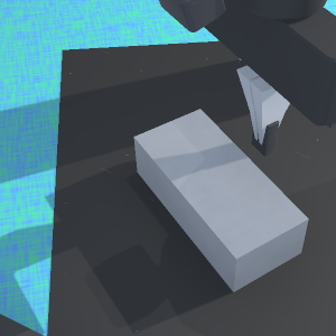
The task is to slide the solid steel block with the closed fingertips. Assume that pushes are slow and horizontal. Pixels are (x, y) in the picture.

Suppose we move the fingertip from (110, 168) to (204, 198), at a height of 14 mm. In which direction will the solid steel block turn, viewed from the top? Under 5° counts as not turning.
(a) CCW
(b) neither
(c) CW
c
